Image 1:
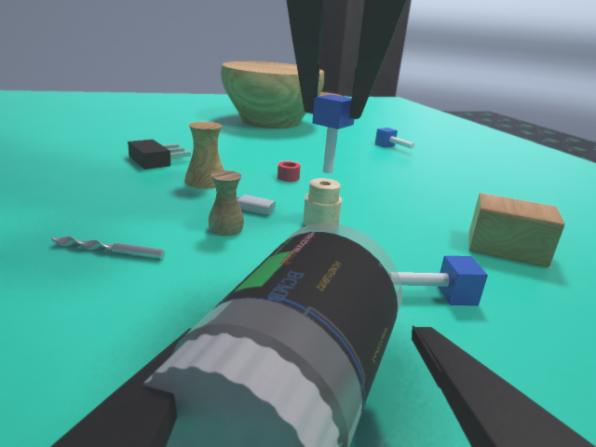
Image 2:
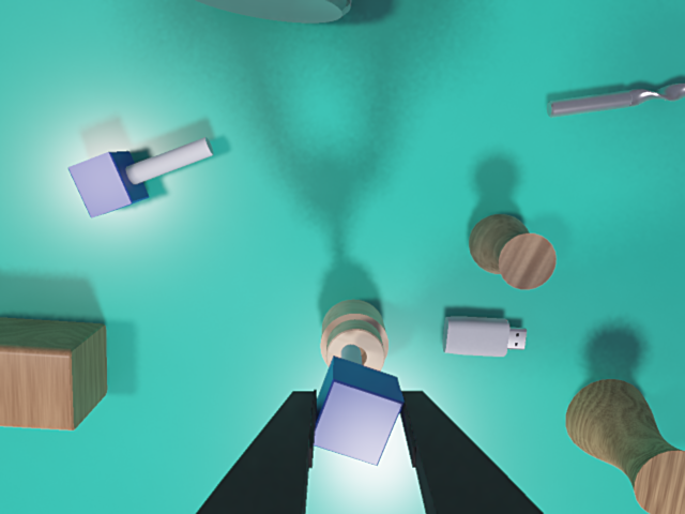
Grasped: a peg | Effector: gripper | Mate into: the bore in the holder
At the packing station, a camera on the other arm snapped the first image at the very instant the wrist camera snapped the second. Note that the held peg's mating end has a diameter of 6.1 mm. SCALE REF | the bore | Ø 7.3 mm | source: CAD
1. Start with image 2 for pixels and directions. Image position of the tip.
(350, 353)
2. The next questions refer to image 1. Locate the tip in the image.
(327, 171)
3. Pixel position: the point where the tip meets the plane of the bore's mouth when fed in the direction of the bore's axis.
(326, 186)
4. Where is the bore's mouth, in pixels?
(325, 183)
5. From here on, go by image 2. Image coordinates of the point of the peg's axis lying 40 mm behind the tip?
(355, 419)
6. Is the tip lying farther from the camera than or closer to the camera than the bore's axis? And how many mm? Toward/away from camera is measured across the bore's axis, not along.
Closer, 5 mm
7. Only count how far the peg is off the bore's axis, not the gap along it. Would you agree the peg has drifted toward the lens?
Yes
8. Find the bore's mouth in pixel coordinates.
(355, 357)
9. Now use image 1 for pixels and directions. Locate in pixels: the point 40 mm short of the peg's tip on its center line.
(335, 102)
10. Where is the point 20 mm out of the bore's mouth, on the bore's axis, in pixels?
(328, 151)
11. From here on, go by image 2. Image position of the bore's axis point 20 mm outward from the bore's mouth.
(358, 384)
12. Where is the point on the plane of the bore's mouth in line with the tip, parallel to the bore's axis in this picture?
(350, 342)
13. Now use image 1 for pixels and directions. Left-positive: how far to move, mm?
1 mm
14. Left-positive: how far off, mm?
-1 mm
